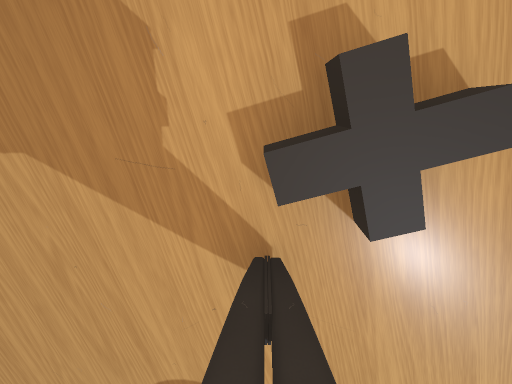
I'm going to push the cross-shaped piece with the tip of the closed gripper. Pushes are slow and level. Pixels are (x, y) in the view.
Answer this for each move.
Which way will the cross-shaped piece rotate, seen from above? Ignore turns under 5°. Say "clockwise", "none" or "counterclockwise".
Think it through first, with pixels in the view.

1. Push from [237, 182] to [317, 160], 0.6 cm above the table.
Center of mass: [375, 146]
Looking along the push, its line passes 0.1 cm right of the center of mass.
That leaves almost no lever to turn it.
Answer: none
